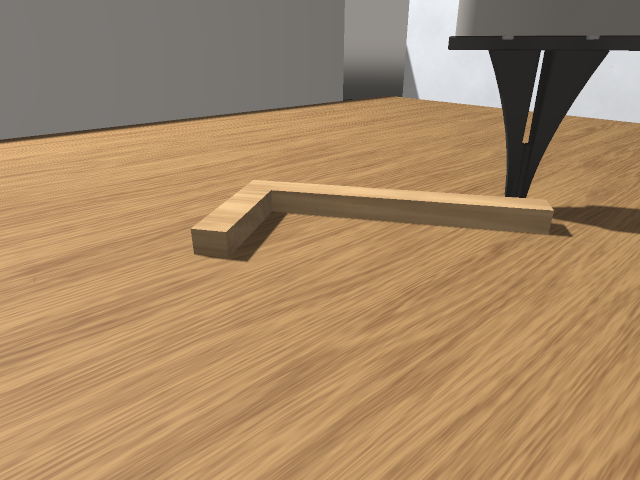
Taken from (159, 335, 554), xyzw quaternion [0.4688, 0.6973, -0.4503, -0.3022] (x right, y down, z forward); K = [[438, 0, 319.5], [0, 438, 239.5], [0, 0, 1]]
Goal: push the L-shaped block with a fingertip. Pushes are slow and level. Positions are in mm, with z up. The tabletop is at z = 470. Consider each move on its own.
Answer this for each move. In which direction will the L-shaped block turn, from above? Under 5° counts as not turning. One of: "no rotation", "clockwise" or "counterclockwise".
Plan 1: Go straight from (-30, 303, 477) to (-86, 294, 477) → counterclockwise
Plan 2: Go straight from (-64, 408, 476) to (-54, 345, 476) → no rotation
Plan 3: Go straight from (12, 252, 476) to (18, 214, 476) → clockwise
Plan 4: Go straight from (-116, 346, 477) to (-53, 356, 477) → clockwise
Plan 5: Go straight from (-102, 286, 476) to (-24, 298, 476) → clockwise
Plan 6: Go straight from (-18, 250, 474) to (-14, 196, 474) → clockwise
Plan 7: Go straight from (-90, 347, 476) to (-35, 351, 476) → clockwise
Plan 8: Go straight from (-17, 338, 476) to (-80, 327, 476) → counterclockwise
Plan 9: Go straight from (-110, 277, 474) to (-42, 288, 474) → clockwise
